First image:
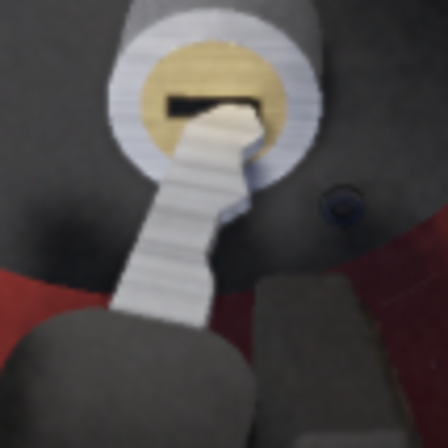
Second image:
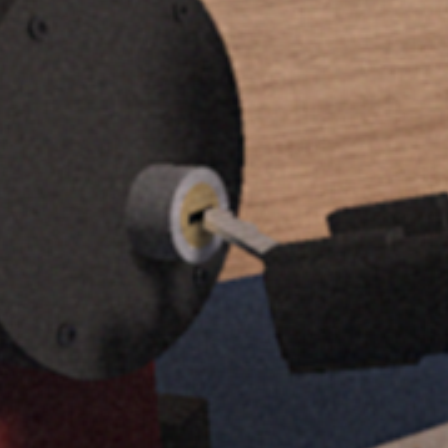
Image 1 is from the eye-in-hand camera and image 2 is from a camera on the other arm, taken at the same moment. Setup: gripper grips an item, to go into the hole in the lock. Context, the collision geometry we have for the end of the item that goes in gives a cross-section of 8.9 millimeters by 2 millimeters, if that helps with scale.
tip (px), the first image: (240, 113)
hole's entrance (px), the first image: (213, 108)
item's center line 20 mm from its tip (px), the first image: (179, 267)
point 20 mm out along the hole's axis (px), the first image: (196, 222)
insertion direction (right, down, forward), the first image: [0.14, -0.67, 0.73]
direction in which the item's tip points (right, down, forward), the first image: [0.33, -0.82, 0.47]
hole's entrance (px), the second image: (200, 215)
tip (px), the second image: (210, 213)
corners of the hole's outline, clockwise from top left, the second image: (186, 213), (212, 204), (213, 216), (187, 226)
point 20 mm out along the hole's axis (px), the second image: (276, 222)
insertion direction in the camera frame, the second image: [-0.81, -0.03, 0.59]
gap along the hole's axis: 0.7 mm
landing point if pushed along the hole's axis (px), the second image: (207, 212)
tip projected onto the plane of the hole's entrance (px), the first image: (240, 109)
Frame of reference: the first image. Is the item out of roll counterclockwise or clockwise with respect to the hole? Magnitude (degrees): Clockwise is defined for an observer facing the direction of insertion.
2 degrees counterclockwise
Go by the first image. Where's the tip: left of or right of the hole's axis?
right
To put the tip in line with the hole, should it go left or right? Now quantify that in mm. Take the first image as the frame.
2.8 mm left
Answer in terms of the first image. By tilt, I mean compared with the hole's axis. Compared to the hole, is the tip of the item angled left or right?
Right.
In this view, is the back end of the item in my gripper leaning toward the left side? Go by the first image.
Yes
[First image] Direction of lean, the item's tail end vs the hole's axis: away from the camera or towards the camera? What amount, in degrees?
18 degrees away
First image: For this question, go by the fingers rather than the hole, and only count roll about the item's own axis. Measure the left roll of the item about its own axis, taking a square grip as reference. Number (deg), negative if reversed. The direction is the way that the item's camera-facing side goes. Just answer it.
+7
